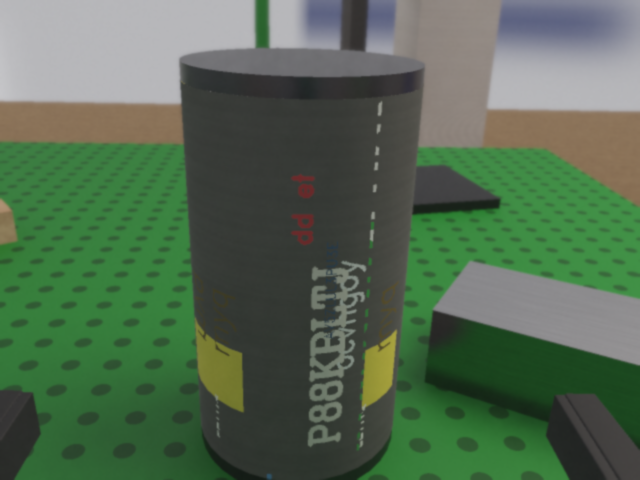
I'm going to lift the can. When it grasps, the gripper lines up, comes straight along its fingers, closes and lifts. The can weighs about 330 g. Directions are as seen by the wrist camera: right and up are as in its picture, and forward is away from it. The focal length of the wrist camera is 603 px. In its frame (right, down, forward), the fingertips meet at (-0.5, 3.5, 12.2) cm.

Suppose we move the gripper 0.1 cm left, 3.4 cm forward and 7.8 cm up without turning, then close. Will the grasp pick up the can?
Yes.

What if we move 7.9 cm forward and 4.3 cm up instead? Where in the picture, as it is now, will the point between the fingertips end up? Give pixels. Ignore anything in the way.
(306, 216)
